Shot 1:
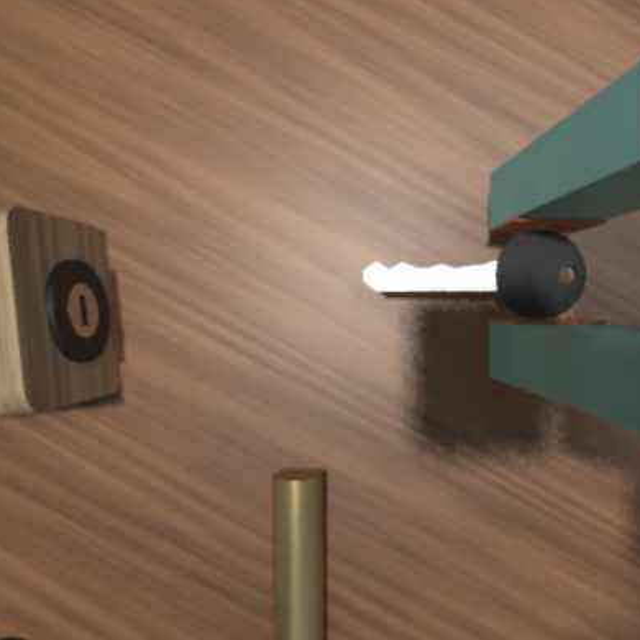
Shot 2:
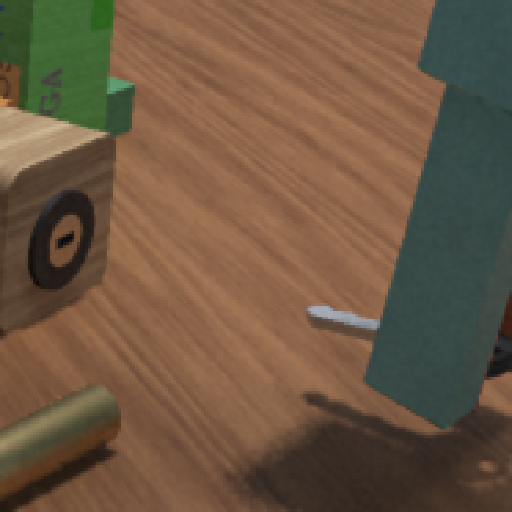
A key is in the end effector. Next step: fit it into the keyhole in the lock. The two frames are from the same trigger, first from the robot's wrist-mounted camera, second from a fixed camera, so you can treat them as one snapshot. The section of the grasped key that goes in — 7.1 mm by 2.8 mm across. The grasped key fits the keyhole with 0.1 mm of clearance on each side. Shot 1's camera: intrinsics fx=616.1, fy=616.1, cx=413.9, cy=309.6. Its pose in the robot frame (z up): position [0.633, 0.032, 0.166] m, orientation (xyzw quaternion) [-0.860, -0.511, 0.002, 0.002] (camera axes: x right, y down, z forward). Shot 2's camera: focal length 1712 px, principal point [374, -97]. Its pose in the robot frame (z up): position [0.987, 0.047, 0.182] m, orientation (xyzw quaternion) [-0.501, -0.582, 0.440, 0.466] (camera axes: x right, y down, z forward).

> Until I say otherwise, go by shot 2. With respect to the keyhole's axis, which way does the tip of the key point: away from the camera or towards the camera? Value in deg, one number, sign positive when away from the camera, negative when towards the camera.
8
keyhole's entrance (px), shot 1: [83, 310]
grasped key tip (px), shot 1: [365, 275]
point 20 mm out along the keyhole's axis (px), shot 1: [167, 301]
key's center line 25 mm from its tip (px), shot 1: [470, 275]
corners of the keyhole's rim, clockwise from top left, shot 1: [78, 295], [85, 295], [88, 325], [82, 325]
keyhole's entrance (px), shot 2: [64, 240]
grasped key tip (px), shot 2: [310, 313]
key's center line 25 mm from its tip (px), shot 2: [403, 336]
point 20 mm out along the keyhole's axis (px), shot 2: [133, 261]
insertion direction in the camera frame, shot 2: [-0.90, -0.17, 0.41]
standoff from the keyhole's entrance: 67.7 mm
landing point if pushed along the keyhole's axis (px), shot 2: [66, 239]
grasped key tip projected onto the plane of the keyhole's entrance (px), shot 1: [83, 307]
